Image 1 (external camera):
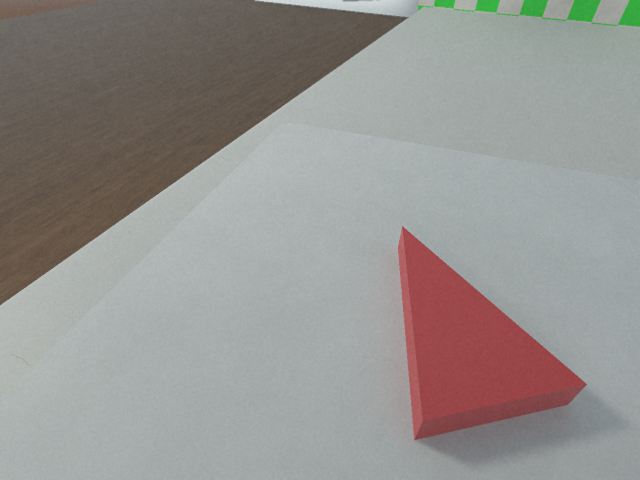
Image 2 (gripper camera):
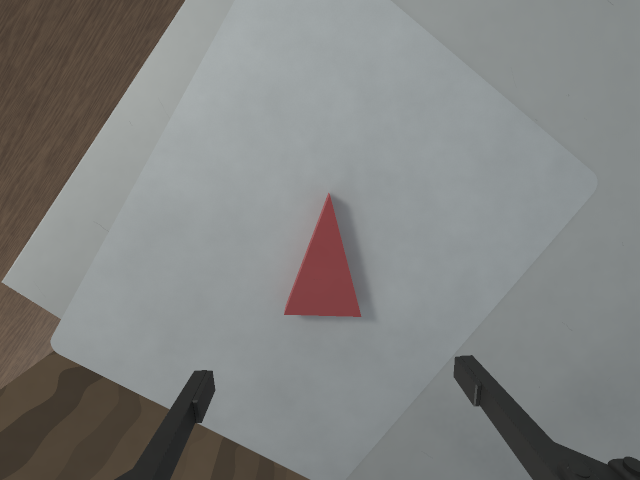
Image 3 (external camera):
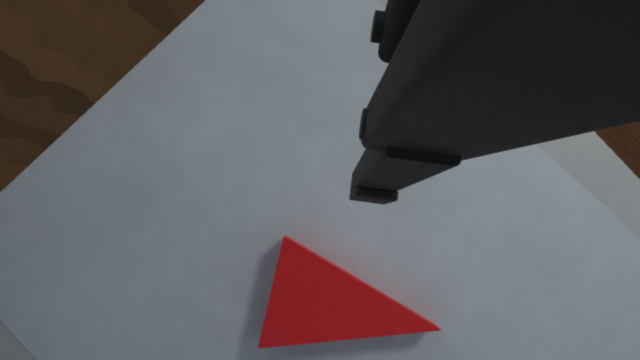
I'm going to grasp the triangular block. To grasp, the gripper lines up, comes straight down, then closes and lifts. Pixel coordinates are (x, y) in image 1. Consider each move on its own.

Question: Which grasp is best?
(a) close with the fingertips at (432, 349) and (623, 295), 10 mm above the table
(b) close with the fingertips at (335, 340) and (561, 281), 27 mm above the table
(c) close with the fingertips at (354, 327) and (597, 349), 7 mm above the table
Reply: (c)

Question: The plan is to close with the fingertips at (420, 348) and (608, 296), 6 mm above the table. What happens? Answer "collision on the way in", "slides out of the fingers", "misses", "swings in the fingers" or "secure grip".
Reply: collision on the way in

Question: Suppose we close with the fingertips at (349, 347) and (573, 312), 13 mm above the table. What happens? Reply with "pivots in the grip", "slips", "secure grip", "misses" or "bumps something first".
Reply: secure grip

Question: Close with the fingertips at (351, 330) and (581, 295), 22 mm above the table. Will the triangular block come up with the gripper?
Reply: No
